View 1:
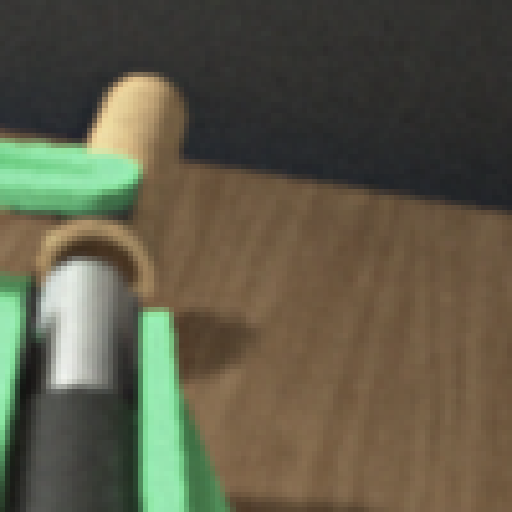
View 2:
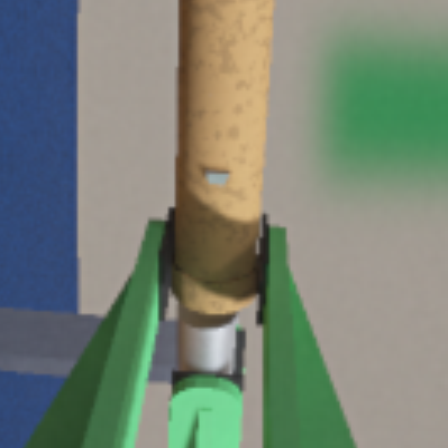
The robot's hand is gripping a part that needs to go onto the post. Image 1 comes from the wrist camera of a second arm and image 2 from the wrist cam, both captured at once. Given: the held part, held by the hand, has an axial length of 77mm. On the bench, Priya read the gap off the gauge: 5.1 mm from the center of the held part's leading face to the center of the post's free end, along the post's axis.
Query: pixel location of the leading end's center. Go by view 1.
(95, 276)
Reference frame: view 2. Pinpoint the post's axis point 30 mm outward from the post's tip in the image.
(211, 205)
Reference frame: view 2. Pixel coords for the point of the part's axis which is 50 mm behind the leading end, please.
(223, 85)
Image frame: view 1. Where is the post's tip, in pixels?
(86, 298)
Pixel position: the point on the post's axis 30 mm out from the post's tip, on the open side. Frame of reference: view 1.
(91, 218)
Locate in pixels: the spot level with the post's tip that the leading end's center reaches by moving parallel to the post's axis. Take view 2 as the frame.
(213, 305)
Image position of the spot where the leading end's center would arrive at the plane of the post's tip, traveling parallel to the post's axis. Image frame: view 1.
(95, 291)
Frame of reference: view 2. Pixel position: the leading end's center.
(214, 289)
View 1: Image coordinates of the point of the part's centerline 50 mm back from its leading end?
(131, 160)
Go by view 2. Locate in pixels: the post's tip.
(207, 308)
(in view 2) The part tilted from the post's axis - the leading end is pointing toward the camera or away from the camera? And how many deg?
Toward, 7°
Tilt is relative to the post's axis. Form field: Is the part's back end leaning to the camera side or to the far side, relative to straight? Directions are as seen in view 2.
The back end leans 7° to the far side.
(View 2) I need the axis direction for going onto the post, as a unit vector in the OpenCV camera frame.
[-0.04, 0.89, 0.46]
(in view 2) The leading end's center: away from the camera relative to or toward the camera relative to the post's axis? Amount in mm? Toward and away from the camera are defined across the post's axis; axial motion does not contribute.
Away, 1 mm
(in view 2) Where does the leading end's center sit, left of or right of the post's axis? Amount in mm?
Right, 1 mm
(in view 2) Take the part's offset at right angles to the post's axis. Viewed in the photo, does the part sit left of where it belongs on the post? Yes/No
No
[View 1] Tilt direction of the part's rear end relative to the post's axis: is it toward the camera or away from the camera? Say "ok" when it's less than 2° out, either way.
ok
